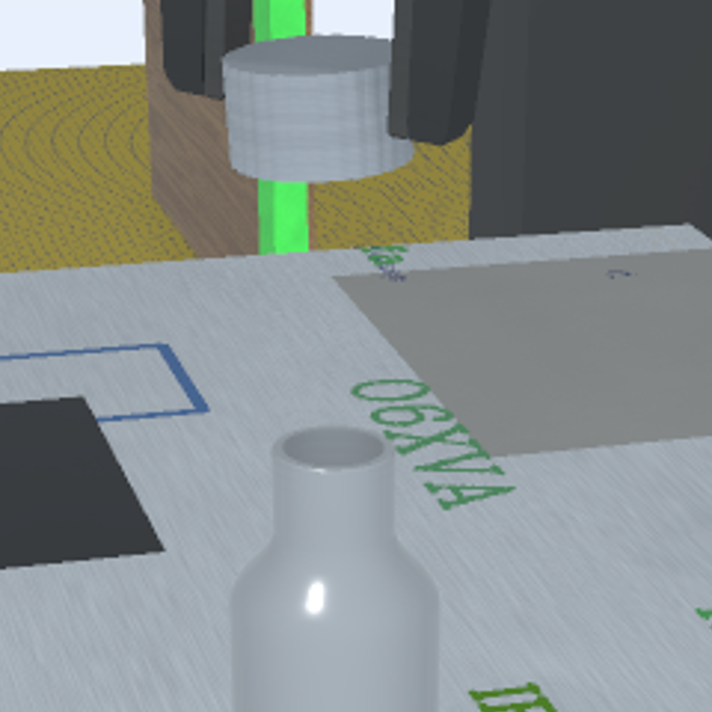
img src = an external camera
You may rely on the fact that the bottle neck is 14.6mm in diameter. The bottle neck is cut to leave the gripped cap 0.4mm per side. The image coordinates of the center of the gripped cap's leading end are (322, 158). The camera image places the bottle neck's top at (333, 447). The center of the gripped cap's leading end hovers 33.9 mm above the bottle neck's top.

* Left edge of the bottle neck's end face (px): (270, 447)
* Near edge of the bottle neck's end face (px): (333, 470)
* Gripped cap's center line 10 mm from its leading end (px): (315, 64)
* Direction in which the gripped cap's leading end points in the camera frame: [0.03, 0.87, 0.50]
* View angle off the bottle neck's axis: 69 degrees
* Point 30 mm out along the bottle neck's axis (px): (331, 190)
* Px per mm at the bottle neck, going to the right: 8.6
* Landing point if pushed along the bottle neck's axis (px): (325, 452)
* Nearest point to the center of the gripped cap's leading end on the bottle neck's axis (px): (330, 154)
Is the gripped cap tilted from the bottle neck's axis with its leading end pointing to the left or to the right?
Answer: Right
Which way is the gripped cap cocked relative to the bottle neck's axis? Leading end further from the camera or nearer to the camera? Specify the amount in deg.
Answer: 1 degree nearer
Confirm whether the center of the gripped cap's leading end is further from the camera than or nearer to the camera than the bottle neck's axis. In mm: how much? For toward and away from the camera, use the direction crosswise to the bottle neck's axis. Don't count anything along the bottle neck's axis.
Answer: 1.6 mm nearer
